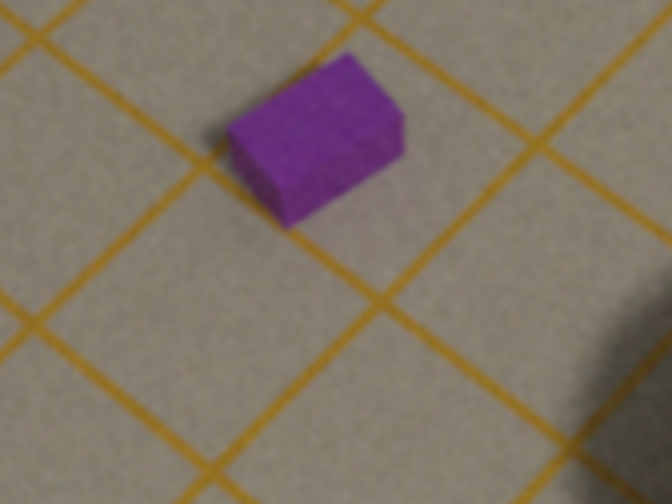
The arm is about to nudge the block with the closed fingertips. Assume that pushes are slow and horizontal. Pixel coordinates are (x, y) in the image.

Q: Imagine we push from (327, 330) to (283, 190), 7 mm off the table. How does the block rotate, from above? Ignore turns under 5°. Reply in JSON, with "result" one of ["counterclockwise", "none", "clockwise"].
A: {"result": "clockwise"}

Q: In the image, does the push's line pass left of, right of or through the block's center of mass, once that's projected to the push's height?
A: Left of it

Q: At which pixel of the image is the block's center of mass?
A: (317, 140)

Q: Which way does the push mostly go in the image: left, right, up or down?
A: up
